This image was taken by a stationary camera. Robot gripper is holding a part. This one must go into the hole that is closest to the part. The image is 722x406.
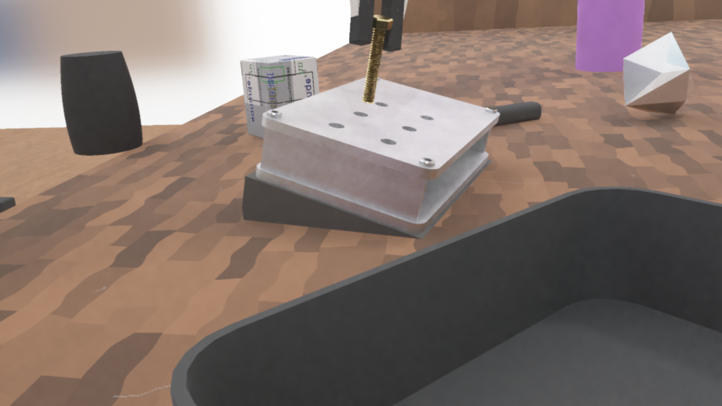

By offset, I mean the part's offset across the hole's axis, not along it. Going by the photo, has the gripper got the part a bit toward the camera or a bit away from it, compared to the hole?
A bit toward the camera, 3 mm.
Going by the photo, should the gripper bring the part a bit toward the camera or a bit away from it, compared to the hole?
A bit away from the camera, 3 mm.
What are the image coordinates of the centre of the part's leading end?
[368, 101]
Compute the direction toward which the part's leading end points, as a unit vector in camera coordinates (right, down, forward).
[-0.15, 0.87, 0.46]
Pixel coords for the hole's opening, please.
[360, 114]
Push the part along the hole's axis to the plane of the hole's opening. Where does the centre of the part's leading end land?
[365, 116]
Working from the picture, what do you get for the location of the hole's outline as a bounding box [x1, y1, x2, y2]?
[353, 111, 368, 116]
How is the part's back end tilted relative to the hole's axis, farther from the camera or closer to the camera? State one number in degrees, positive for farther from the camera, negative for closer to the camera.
-4
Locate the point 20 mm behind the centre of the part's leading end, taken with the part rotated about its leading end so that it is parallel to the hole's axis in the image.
[375, 61]
